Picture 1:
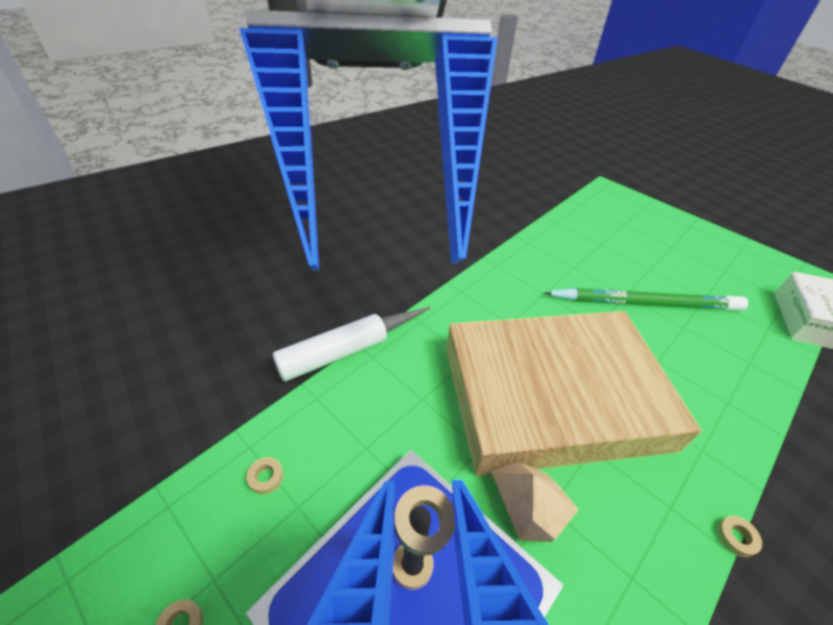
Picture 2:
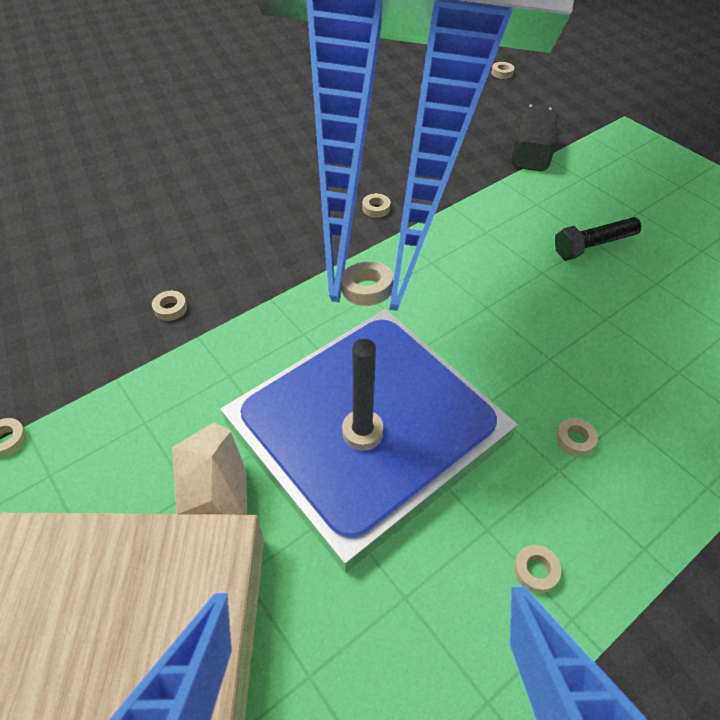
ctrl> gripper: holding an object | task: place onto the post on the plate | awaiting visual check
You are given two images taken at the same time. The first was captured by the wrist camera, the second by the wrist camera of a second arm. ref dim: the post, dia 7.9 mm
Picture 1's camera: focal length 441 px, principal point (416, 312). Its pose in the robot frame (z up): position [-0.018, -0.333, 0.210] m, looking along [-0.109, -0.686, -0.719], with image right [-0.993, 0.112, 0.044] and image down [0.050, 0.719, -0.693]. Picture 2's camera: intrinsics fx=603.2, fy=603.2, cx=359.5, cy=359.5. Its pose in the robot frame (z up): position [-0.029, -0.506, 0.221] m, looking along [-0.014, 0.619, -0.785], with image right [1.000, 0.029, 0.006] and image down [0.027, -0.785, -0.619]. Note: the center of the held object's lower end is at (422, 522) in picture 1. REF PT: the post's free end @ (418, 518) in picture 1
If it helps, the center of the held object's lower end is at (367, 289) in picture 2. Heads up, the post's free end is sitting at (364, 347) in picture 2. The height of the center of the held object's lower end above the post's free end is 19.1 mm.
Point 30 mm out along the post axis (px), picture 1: (424, 477)
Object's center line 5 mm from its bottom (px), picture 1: (425, 517)
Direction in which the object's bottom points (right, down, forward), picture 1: [-0.13, 0.62, 0.77]
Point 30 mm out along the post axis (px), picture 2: (365, 281)
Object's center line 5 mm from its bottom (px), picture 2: (366, 277)
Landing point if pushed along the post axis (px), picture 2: (366, 330)
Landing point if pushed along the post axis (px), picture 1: (419, 545)
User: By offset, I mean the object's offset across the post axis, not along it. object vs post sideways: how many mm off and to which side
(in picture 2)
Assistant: 0.7 mm, right
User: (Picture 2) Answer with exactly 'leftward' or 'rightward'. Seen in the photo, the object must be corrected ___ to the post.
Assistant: leftward
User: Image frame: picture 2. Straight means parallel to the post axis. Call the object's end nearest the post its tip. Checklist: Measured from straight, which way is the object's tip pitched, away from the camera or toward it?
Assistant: The tip is pitched 6° toward the camera.
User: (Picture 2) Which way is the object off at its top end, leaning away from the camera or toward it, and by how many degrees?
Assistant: Away from the camera, 6°
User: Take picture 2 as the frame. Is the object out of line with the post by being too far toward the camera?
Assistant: No
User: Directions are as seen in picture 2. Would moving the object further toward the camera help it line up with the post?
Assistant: Yes
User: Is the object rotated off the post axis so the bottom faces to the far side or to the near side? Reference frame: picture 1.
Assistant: Far side
